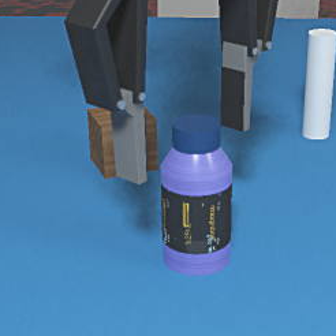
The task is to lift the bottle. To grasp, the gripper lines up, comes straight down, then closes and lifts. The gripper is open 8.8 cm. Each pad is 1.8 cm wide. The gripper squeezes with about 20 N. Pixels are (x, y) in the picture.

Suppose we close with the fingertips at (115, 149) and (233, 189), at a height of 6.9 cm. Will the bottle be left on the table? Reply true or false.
true
